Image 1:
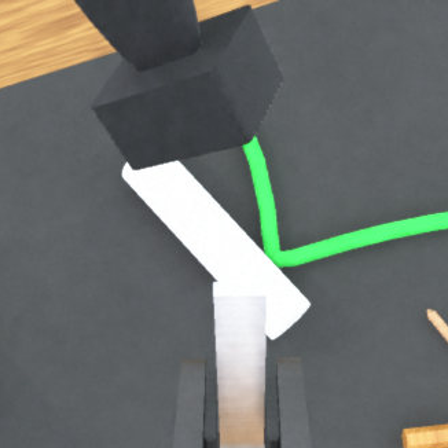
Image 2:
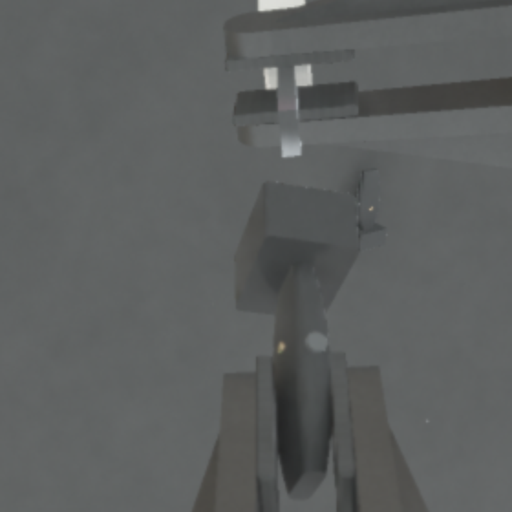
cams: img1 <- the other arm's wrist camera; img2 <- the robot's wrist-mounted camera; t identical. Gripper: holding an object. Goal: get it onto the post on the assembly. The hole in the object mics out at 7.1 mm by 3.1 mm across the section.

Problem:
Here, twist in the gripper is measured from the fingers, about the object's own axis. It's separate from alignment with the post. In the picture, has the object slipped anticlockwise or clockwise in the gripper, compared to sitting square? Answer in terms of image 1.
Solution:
clockwise

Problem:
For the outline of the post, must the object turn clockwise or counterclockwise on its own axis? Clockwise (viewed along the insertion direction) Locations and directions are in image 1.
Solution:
counterclockwise

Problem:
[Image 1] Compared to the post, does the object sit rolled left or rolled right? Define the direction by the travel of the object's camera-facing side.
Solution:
left

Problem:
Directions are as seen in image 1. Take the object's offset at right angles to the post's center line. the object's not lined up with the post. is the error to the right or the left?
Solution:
to the left

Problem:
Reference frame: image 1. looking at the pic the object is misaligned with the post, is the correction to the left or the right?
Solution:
to the right

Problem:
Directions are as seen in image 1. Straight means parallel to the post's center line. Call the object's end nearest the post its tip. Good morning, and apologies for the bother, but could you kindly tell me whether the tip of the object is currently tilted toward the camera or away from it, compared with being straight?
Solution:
Toward

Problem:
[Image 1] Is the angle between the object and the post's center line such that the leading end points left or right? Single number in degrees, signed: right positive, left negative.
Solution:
26

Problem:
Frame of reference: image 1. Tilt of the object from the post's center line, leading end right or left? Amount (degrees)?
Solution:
26° right
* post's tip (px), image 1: [240, 288]
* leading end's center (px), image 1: [207, 125]
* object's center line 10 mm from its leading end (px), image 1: [159, 39]
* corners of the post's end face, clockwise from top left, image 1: [214, 282], [266, 282], [266, 295], [213, 295]
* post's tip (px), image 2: [289, 133]
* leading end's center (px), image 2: [292, 226]
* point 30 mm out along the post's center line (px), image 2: [294, 232]
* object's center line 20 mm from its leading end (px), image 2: [300, 366]
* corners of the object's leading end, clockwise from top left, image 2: [263, 178], [357, 192], [318, 268], [232, 257]
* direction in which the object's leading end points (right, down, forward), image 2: [-0.04, -0.89, 0.45]
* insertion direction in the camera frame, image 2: [-0.01, -0.61, 0.79]
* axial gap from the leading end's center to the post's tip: 22 mm
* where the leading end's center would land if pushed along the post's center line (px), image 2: [289, 156]
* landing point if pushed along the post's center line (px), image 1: [214, 287]
